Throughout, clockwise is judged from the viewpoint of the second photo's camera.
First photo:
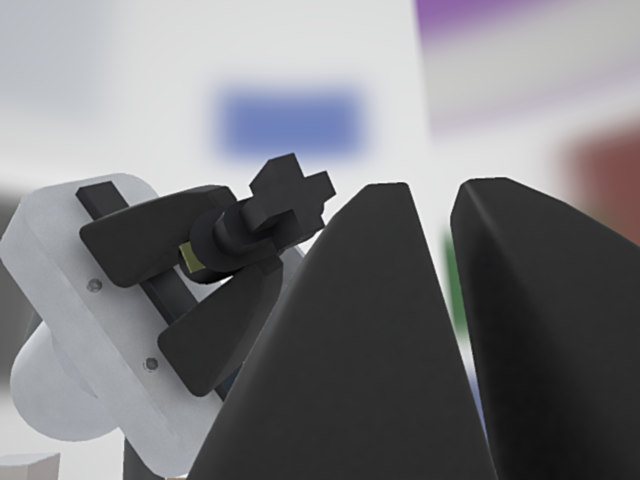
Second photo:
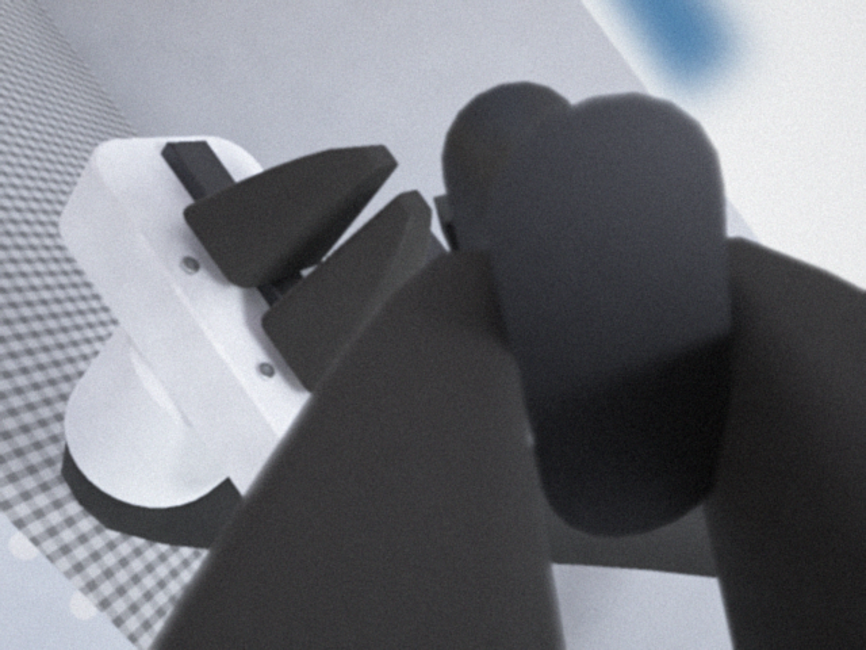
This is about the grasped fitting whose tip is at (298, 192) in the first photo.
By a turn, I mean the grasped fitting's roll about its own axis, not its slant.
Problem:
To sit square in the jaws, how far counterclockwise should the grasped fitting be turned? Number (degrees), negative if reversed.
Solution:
-11.5
